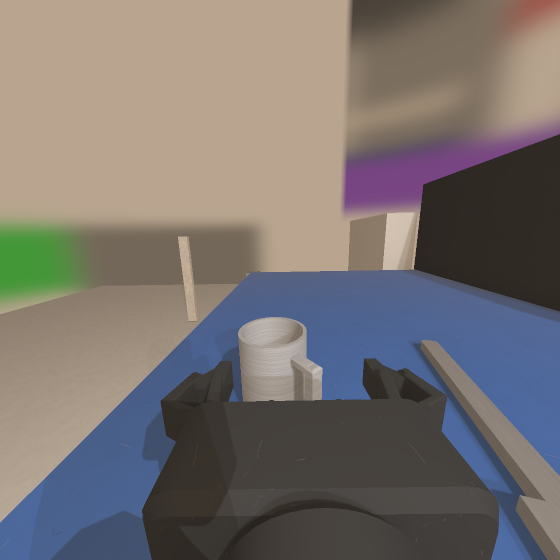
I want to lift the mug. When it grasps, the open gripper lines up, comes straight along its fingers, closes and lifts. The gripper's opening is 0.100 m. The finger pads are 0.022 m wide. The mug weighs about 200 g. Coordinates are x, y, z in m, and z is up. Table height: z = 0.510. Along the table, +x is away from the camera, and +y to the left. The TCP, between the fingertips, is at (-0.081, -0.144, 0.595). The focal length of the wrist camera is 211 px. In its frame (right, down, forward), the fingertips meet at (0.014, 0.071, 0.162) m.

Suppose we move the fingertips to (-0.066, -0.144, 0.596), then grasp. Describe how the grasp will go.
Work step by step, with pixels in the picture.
Open fingertips: (236, 361) and (356, 358)
Their height above the table: 0.086 m
Way in: clear.
The fingers overlap it by 0.004 m from their tips.
They only catch its edge, so the first finger pushes it aside.
Answer: A finger catches its edge, and pushes it aside.
